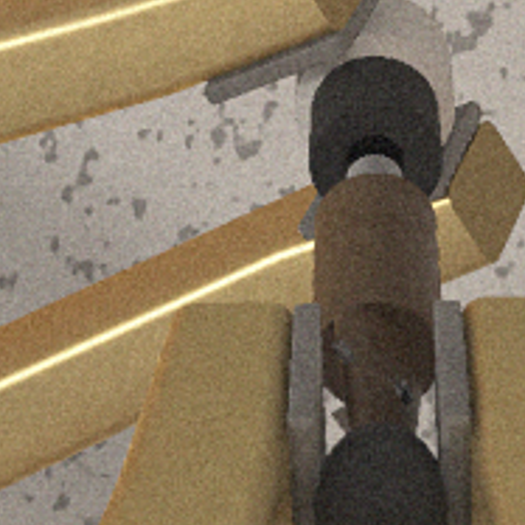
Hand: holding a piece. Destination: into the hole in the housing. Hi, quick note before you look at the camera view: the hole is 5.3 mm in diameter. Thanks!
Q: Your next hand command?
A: It's lined up and straight, so push it straight in.
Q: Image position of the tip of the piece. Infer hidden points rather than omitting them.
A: x=374, y=179
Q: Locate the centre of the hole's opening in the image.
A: x=375, y=163
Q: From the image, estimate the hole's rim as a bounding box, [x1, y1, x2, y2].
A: [345, 136, 405, 190]
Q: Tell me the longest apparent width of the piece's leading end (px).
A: 56 px
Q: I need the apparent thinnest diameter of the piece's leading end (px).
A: 51 px
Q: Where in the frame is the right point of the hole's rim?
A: x=405, y=162
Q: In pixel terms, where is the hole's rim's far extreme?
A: x=375, y=190
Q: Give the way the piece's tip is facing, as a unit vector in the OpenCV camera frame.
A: [0.02, -0.43, 0.90]
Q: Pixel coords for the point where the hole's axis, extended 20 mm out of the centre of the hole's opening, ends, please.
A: x=377, y=269
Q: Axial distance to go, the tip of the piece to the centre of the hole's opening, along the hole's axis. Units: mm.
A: 4 mm
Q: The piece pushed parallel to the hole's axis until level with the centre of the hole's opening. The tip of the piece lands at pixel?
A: x=374, y=161
